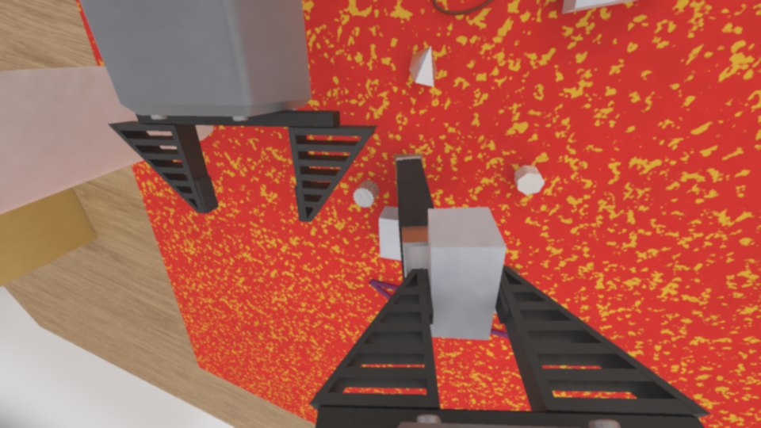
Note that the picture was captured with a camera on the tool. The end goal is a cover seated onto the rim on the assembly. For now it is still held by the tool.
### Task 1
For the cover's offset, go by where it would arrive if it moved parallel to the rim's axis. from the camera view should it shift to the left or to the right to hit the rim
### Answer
to the left
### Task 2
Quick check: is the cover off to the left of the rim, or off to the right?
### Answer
It's off to the right.
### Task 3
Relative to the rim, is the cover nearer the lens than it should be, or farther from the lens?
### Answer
Nearer
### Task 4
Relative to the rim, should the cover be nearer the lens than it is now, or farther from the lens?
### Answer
Farther
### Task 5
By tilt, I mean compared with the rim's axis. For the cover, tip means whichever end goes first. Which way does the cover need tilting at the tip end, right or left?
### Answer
Left
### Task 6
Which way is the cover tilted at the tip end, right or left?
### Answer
Right
